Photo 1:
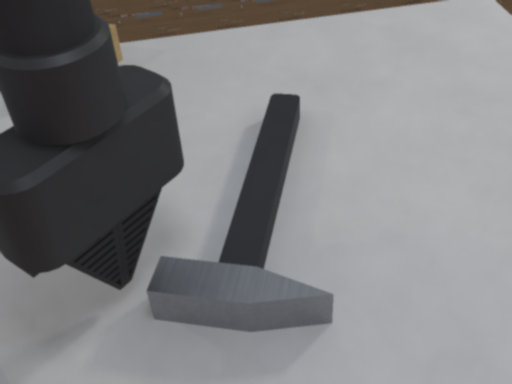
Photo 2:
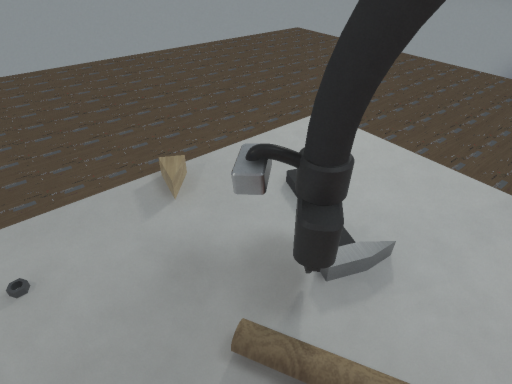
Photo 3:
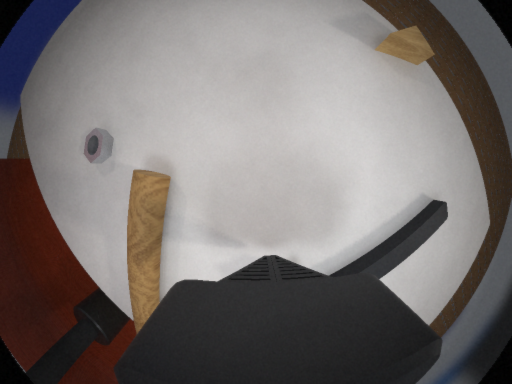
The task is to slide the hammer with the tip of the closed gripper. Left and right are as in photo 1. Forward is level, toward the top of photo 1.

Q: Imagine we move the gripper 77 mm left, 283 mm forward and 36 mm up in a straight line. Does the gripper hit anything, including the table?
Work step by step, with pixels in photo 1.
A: Path of the gripper's tip: (123, 283) to (81, 17)
Height above the table: 15 mm to 51 mm
Nothing is in the way.
Answer: No
